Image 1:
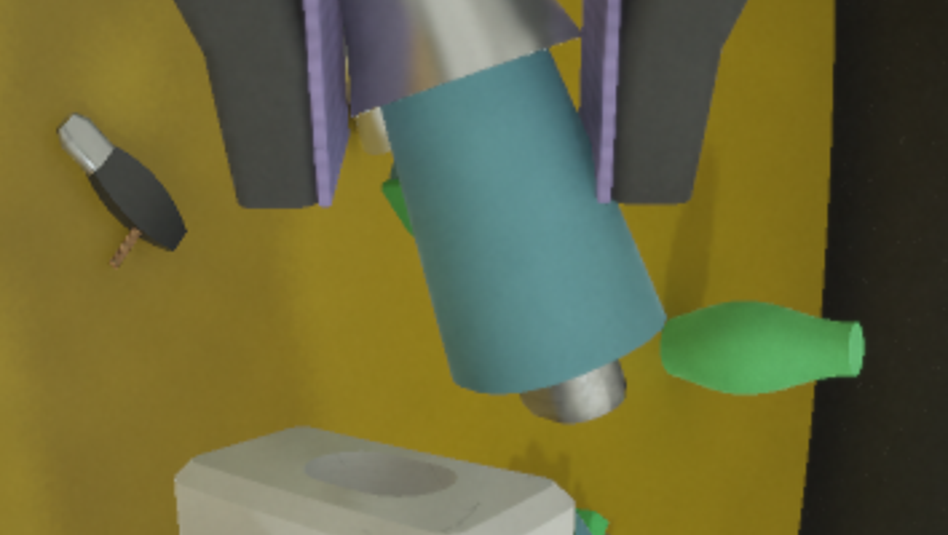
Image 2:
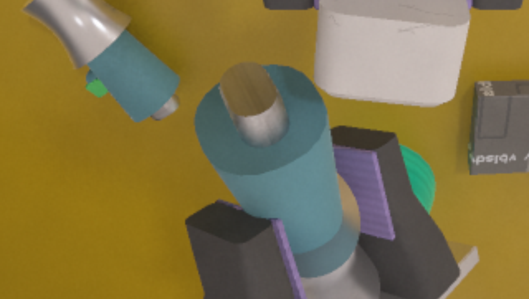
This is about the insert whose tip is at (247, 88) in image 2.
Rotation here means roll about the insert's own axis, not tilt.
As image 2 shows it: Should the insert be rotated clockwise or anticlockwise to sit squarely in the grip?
Anticlockwise
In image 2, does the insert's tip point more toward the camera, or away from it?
Toward
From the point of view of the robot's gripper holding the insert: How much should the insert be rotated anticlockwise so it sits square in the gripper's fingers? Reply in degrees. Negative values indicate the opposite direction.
-26
